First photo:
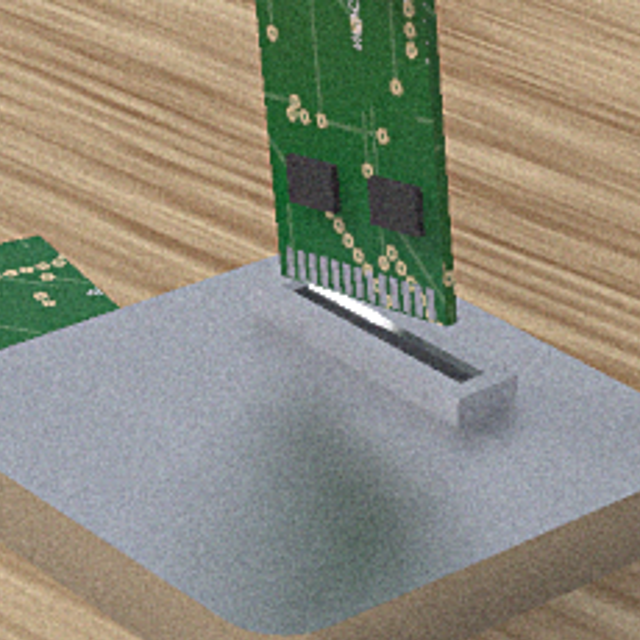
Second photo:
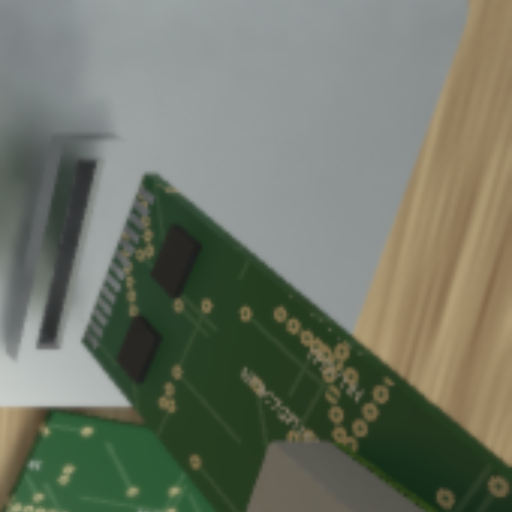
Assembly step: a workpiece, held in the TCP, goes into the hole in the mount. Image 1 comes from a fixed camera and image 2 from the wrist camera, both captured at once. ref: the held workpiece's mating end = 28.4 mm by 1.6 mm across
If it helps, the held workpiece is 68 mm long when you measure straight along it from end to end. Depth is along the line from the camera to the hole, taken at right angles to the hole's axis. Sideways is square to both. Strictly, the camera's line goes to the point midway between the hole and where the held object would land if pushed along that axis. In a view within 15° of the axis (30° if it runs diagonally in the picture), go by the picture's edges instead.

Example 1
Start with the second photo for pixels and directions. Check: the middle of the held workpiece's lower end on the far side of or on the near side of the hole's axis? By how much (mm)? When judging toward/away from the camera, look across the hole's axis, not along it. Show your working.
The second photo: leading end at (115, 261), hole at (69, 257)
The first photo: leading end at (367, 299), hole at (381, 328)
Let g be the gap along the axis, d the offset away from the second photo's camera, and s the offset downward in the second photo
s ≈ -3.2 mm
In the second photo it looks 4.9 mm out along the axis: 0.58 g + 0.81 d + 0.01 s = 4.9
In the first photo it looks 3.1 mm out along the axis: 0.89 g - 0.07 d + 0.45 s = 3.1
Solving: g = 5.3 mm, d = 2.3 mm
Answer: Far side, 2.3 mm

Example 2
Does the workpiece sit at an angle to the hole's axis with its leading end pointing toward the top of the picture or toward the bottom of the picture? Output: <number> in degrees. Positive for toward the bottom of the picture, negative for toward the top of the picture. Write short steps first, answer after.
Leading end at (115, 261)
30 mm back along its center line: (244, 395)
If it were straight, that would be at (260, 359)
The difference has a component of 39.6 px toward the bottom of the picture
At about 9.32 px/mm, that's 39.6 / 9.32 = 4.2 mm
Its tail end leans asin(4.2 / 30) = 8° that way, so its leading end points toward the top of the picture
Answer: -8

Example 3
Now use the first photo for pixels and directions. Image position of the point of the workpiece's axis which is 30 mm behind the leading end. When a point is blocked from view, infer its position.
(345, 34)

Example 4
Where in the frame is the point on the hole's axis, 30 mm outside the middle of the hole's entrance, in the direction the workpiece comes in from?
(390, 80)

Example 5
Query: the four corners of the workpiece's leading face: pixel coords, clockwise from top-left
(281, 277), (292, 273), (457, 323), (446, 327)

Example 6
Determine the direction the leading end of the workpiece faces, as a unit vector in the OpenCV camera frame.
[0.07, 0.89, 0.46]

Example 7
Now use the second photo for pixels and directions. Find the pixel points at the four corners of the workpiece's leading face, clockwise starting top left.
(143, 172), (155, 172), (91, 341), (80, 341)

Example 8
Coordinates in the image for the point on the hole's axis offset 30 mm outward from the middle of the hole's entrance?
(195, 349)

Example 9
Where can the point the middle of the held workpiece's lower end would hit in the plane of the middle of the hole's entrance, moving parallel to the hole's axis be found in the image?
(96, 247)

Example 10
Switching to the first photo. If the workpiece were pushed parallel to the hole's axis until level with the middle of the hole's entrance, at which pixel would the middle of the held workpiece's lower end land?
(365, 342)
